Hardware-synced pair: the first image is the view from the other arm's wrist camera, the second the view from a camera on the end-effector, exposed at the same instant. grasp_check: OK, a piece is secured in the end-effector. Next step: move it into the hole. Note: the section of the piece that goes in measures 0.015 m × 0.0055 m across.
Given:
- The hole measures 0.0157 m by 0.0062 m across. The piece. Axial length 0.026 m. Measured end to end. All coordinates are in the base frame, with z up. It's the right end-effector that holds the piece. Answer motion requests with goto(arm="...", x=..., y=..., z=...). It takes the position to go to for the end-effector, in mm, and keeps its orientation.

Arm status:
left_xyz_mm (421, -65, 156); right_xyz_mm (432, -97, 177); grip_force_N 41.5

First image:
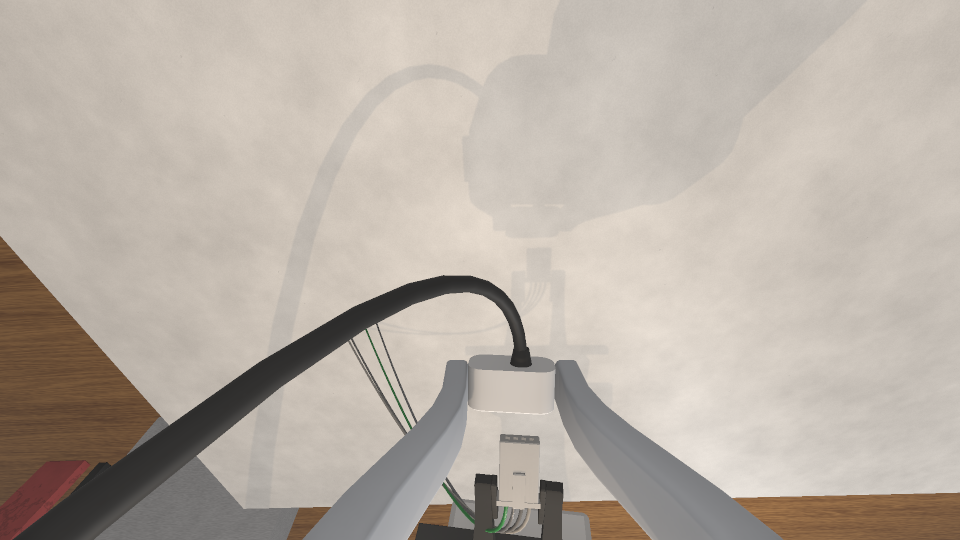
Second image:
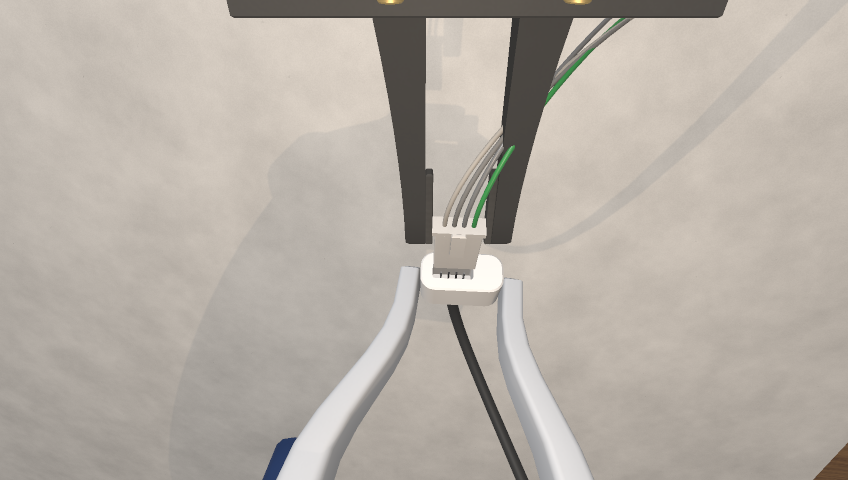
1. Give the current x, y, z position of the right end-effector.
(432, -97, 177)

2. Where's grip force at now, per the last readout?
41.5 N
